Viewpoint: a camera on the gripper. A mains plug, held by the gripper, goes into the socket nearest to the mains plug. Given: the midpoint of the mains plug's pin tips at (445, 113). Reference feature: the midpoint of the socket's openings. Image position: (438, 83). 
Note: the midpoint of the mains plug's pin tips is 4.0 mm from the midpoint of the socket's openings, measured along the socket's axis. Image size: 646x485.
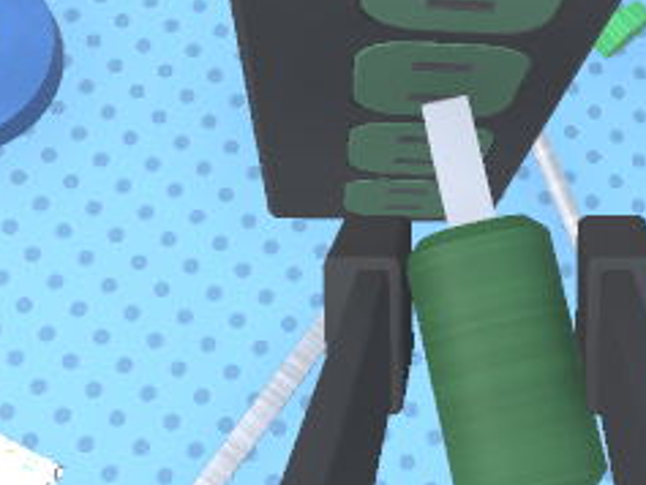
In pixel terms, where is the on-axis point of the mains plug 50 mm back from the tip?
(528, 470)

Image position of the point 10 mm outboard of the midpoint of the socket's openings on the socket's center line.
(437, 151)

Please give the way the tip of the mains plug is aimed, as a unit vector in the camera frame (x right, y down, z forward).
[-0.23, -0.95, 0.22]

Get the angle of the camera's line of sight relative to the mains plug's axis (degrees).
73°

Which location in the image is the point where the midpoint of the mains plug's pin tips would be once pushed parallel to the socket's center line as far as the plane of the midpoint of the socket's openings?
(445, 86)

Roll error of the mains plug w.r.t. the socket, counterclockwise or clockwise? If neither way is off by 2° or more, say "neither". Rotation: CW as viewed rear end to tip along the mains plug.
counterclockwise

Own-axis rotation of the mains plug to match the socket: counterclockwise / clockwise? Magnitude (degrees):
clockwise, 8°

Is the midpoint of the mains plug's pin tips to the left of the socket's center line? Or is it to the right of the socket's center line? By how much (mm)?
right, 1.0 mm

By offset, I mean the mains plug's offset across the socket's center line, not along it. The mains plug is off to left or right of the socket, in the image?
Right

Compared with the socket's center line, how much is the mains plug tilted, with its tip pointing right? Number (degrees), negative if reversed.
-13

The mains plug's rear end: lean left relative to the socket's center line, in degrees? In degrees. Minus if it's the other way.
-13
